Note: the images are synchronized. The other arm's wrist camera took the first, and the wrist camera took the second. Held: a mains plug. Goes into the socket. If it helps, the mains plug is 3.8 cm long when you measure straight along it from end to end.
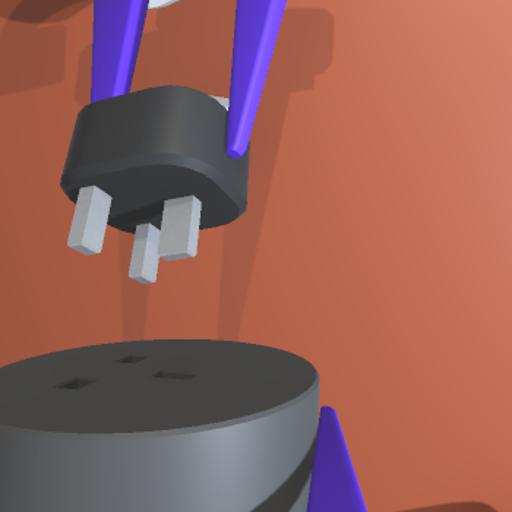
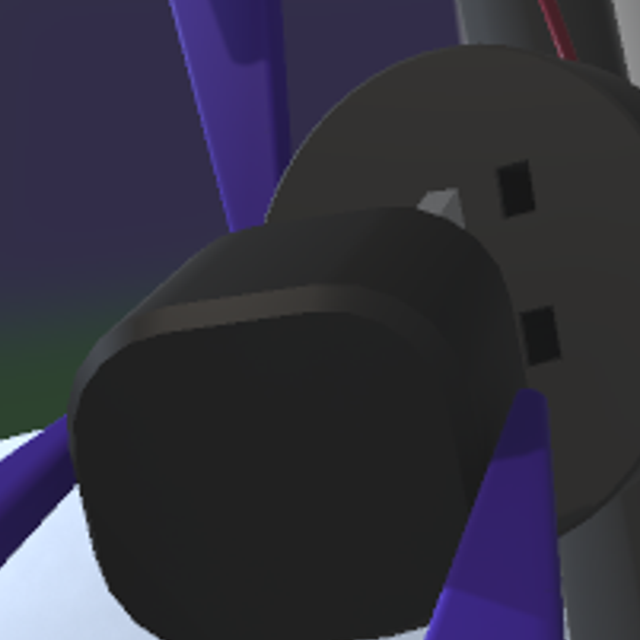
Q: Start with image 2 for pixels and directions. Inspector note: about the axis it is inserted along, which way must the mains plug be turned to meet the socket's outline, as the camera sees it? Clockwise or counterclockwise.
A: counterclockwise
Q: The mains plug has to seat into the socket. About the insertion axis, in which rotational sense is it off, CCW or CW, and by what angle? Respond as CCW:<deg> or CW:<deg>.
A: CW:7
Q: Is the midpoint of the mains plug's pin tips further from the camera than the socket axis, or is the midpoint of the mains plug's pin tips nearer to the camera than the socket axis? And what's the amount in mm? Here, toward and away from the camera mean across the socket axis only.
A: nearer, 1.5 mm
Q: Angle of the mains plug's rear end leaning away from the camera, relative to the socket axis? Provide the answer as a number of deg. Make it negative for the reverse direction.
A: -9
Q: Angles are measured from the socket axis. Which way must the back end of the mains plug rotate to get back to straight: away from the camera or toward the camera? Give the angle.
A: Away from the camera, 9°
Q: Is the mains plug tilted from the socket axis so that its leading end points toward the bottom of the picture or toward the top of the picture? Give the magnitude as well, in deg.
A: up, 23°
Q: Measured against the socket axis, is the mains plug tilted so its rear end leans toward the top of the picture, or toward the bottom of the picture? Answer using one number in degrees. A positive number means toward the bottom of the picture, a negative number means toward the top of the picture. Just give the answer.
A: 23
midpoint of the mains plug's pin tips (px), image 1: [148, 261]
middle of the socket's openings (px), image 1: [145, 372]
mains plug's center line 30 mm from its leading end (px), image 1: [164, 156]
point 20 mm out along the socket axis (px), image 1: [150, 286]
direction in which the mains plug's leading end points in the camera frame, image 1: [0.04, 0.87, -0.49]
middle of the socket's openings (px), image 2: [472, 276]
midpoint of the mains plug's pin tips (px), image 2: [393, 300]
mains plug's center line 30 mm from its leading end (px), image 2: [304, 436]
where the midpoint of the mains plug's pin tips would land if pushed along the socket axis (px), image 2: [482, 283]
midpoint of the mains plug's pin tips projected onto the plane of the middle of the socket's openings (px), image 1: [142, 370]
